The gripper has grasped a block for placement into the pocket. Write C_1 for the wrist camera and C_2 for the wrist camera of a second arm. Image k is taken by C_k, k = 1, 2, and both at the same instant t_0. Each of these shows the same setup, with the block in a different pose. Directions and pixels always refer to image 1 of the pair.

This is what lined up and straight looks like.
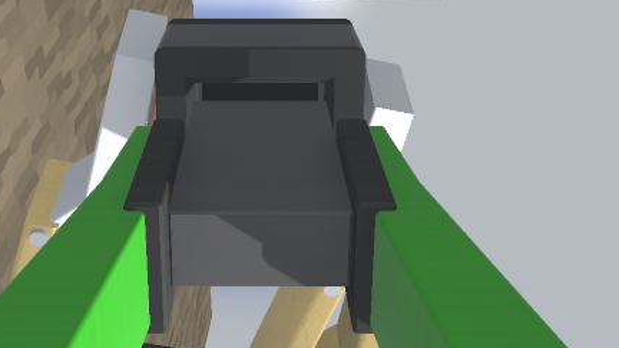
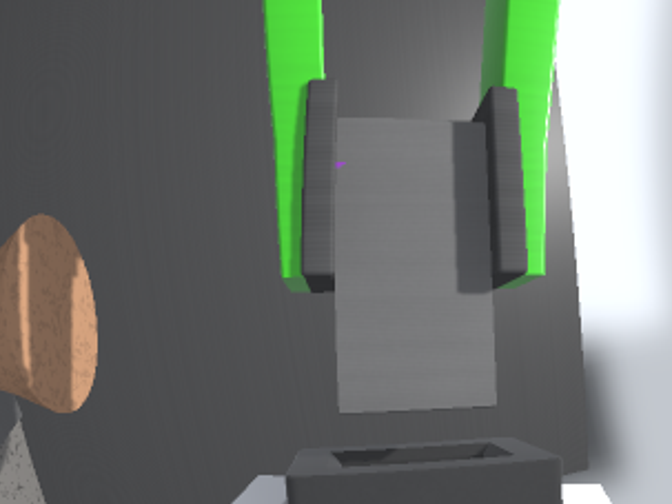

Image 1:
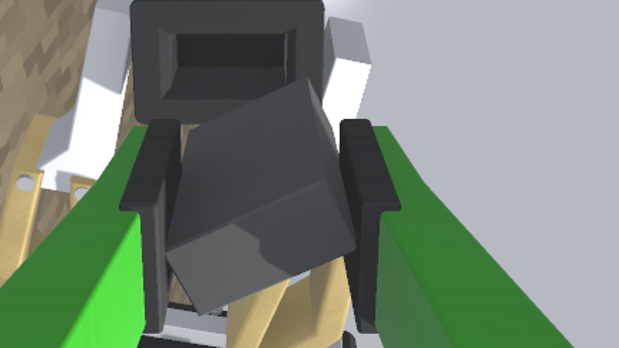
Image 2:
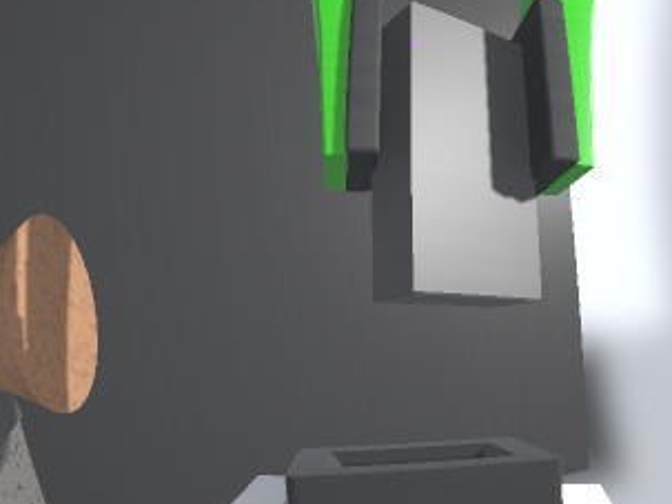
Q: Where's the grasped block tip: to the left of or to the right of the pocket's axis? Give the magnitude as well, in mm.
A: Right, 8.0 mm
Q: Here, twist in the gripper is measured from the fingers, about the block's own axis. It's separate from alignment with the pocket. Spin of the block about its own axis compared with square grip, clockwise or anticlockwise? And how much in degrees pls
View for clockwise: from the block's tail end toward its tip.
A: Anticlockwise, 26°

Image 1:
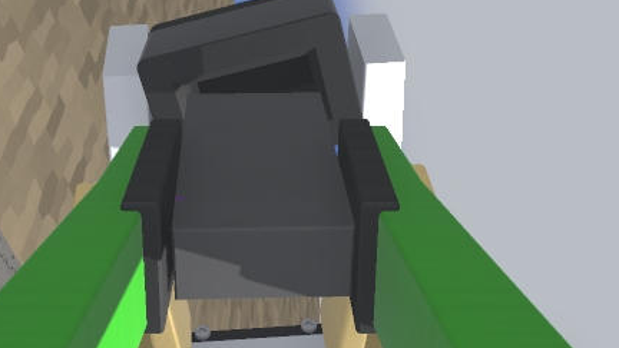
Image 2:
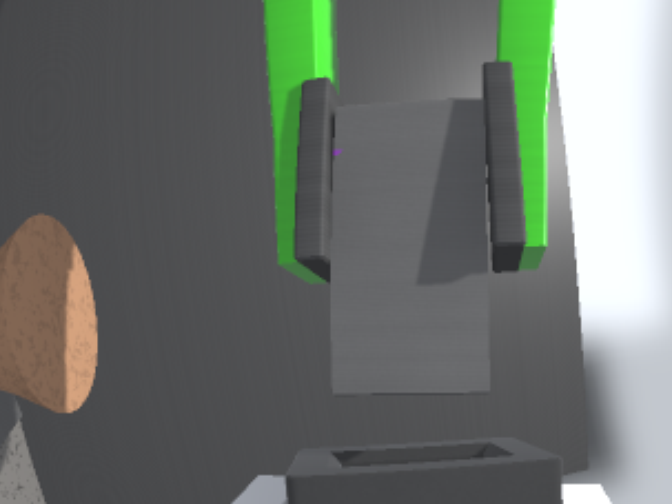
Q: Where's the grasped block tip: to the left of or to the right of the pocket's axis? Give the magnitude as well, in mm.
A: Right, 0.1 mm
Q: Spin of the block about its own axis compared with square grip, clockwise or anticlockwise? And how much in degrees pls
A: 0°

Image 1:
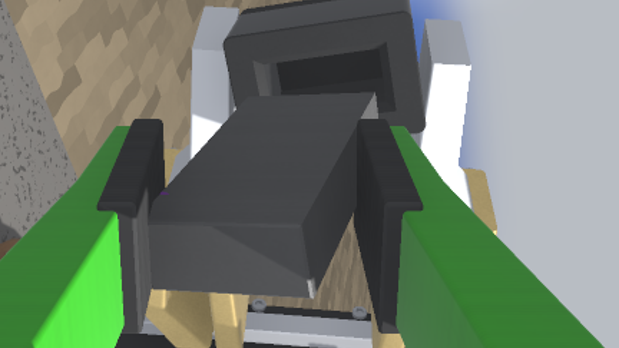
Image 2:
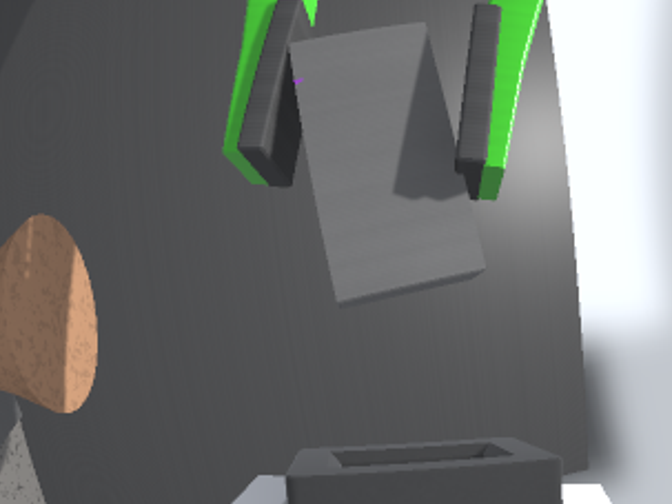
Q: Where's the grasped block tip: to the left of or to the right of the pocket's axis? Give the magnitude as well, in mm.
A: Left, 0.6 mm
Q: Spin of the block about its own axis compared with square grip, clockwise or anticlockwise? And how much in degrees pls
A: Anticlockwise, 10°

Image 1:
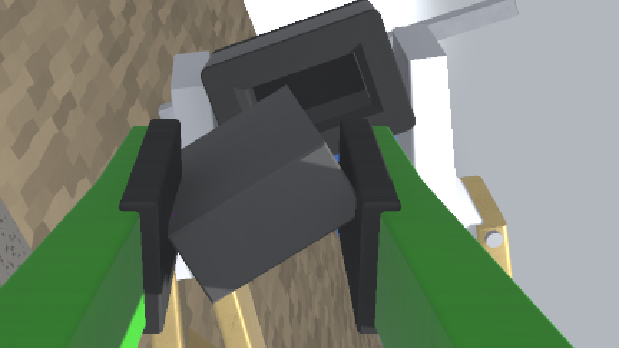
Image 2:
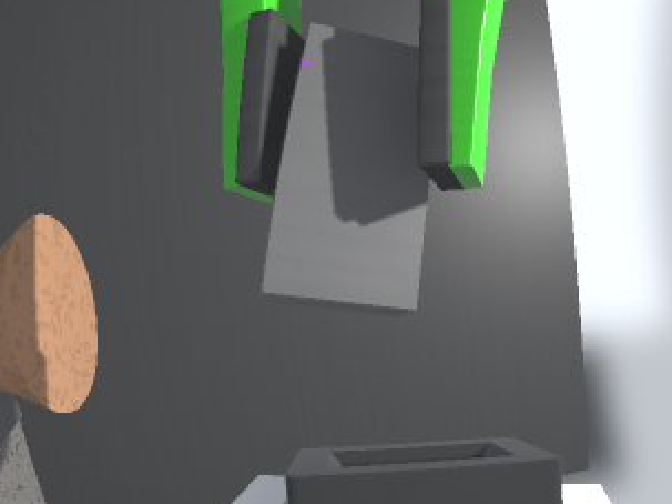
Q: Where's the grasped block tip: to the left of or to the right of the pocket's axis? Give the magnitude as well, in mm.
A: Left, 13.0 mm
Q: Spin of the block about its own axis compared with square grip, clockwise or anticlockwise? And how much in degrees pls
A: Anticlockwise, 31°
